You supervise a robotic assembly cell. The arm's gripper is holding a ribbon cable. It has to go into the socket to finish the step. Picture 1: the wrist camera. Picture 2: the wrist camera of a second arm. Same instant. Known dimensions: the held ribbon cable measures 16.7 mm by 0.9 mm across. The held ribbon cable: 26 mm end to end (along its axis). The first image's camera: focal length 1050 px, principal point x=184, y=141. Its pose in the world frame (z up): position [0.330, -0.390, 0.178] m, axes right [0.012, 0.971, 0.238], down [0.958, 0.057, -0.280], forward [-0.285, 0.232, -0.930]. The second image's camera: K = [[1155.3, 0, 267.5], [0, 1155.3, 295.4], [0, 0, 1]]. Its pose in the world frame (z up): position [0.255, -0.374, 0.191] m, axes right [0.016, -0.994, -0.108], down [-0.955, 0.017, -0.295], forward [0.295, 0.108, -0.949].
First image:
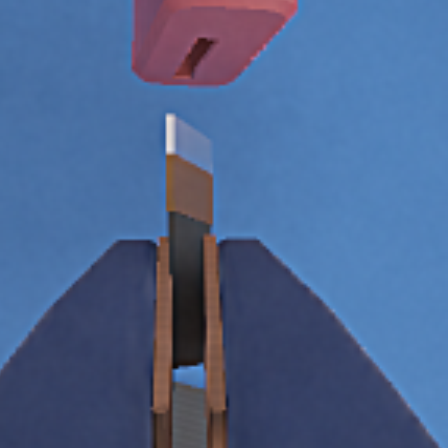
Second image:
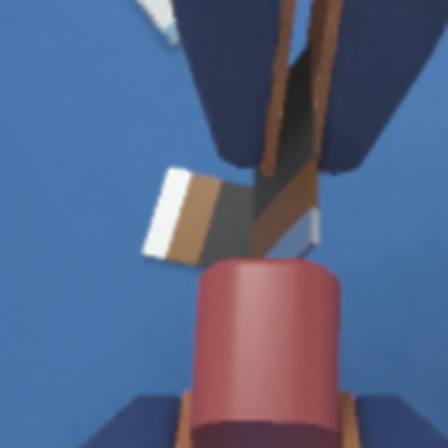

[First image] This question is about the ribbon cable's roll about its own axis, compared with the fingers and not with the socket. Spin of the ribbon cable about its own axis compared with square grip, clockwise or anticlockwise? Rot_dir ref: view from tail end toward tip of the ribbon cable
Anticlockwise
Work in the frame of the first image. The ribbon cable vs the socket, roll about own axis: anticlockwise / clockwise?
Anticlockwise
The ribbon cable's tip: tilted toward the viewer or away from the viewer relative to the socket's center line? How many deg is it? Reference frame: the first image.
Toward, 0.3°
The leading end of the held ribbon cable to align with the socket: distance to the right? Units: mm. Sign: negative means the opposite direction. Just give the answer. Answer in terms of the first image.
0.3
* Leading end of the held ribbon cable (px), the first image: x=190, y=129
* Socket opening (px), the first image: x=194, y=60
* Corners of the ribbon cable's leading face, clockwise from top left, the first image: x=165, y=115, x=173, y=114, x=211, y=141, x=204, y=141
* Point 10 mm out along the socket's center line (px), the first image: x=192, y=147
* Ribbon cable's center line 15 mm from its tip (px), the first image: x=191, y=264
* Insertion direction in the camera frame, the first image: [0.02, -0.98, 0.18]
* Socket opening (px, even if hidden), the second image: x=279, y=339
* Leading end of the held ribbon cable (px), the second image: x=283, y=273
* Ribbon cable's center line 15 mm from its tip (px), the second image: x=283, y=156
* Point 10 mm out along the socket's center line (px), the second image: x=281, y=256
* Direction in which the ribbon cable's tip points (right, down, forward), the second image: [0.00, 0.91, -0.40]
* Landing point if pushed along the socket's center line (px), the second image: x=281, y=339
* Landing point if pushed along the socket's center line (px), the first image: x=191, y=60
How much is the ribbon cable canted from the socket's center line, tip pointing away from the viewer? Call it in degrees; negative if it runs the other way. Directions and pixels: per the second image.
-0.1
